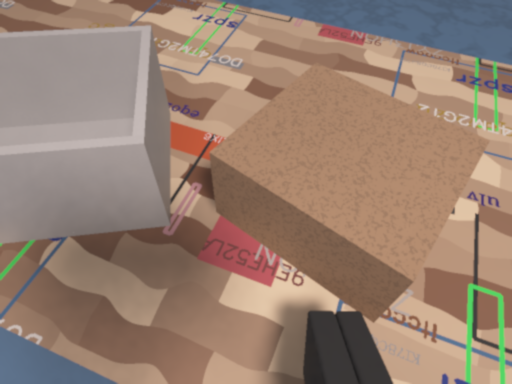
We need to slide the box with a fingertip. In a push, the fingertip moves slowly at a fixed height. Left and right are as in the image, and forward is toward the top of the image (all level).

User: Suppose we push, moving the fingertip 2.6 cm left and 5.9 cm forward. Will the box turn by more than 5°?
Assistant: Yes
